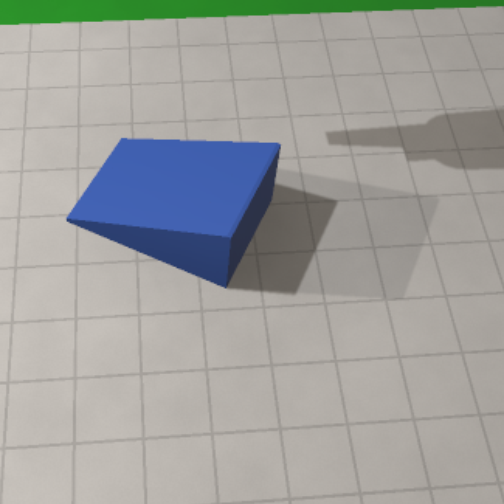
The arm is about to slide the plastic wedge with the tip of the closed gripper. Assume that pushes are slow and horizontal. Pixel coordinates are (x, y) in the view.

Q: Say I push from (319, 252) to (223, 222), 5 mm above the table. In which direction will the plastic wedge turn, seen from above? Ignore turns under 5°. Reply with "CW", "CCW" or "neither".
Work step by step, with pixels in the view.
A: In the view, it goes mostly left.
The center of mass is at (193, 202). Projected to the push's height, it's at (193, 214).
The push's line passes through the center of mass.
Pushing left, through the center of mass, slides it with almost no turn.
Answer: neither
